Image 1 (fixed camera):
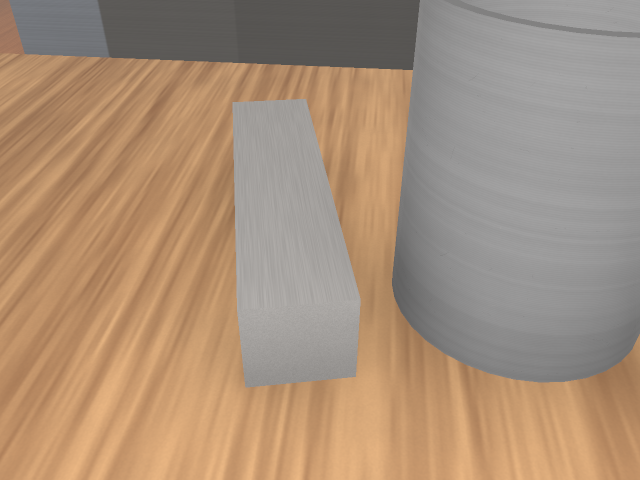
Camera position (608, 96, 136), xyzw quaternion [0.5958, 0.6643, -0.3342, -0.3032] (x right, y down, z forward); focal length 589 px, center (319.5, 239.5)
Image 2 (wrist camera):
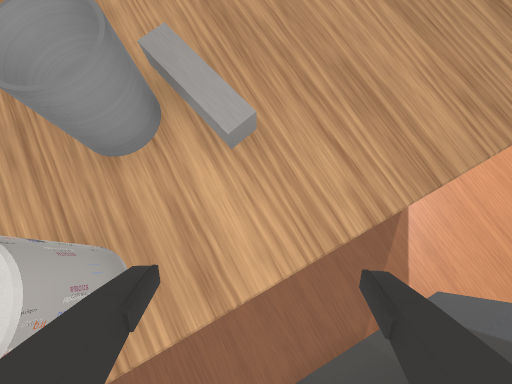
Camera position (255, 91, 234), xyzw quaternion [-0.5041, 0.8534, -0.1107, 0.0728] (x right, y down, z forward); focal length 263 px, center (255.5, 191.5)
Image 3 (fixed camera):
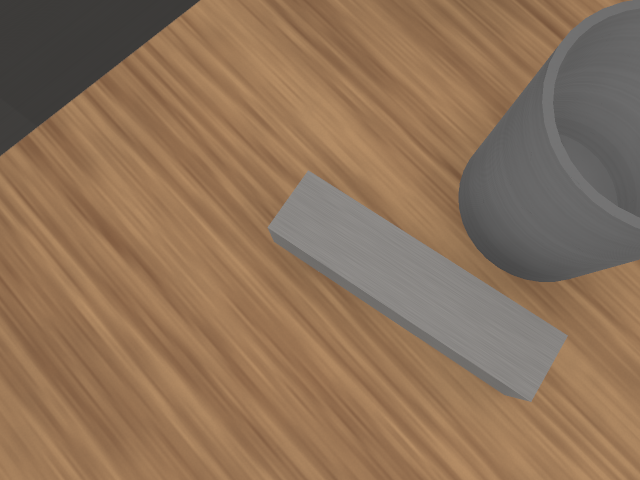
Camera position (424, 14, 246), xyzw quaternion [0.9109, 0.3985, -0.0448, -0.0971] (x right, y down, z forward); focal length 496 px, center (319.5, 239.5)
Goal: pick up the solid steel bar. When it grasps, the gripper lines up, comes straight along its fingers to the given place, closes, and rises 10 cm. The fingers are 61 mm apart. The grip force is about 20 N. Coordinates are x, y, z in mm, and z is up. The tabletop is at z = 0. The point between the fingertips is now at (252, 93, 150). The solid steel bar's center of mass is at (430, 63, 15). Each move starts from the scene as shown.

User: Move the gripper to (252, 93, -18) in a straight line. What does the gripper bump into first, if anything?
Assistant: The table

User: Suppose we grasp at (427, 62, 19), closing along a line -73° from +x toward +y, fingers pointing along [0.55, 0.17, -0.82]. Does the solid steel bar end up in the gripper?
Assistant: Yes.
